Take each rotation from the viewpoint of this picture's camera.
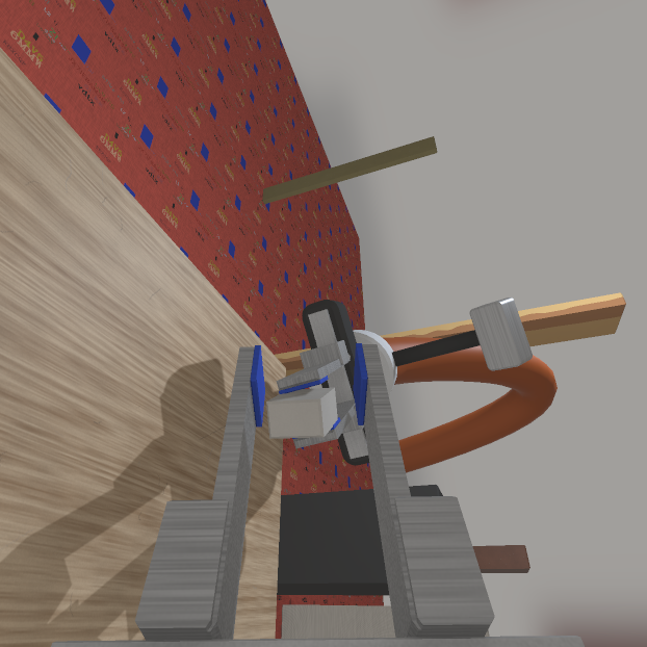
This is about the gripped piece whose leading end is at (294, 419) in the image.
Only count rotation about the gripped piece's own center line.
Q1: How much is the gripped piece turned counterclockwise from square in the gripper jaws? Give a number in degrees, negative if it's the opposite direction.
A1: -11
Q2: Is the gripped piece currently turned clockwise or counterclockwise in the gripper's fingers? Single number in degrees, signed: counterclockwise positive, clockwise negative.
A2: -11
